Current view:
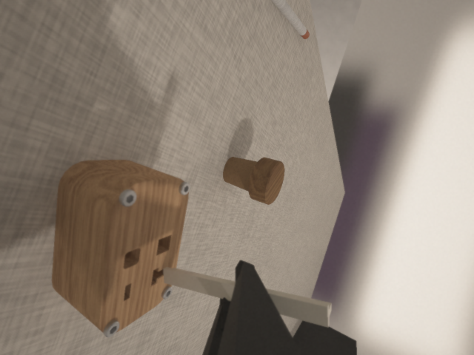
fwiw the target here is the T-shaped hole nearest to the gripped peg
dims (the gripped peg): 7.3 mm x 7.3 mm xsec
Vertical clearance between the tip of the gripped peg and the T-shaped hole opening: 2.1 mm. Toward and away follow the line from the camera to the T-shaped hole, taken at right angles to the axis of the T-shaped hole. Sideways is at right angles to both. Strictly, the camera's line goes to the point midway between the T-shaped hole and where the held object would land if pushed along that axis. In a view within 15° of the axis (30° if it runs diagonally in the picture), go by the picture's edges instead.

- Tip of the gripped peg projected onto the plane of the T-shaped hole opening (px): (165, 271)
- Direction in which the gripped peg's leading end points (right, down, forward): [-0.87, 0.01, 0.50]

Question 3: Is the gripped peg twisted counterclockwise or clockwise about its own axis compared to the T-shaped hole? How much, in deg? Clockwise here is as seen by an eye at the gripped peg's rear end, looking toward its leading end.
Unclear from this view: somewhere between 19° clockwise and 11° counterclockwise. A closer look or another angle would help.
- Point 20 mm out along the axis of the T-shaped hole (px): (190, 293)

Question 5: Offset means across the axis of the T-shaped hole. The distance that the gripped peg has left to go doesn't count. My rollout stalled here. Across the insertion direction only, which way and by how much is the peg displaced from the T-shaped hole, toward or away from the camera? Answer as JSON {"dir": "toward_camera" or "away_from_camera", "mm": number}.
{"dir": "away_from_camera", "mm": 3.5}
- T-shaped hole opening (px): (159, 274)

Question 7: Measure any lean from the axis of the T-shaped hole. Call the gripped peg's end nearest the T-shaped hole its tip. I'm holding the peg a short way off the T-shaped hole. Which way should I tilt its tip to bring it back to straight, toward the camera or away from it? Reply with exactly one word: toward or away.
toward

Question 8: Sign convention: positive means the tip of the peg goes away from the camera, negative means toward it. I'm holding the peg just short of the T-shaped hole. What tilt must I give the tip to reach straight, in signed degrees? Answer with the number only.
-11
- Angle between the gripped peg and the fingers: 63°
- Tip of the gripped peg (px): (168, 272)

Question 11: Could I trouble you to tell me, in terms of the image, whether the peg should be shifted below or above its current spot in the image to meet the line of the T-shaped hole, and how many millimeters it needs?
Below, 3.0 mm
